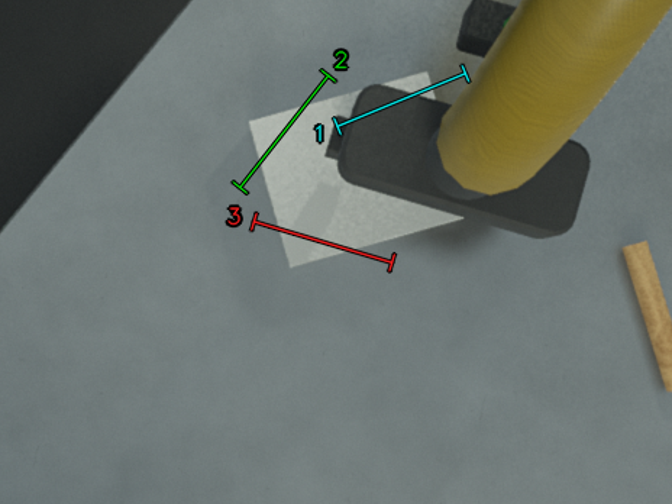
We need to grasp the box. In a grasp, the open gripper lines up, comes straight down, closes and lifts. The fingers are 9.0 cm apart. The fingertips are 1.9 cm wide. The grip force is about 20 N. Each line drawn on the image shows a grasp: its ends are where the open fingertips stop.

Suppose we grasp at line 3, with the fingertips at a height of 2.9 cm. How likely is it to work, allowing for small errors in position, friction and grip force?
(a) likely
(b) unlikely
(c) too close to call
b
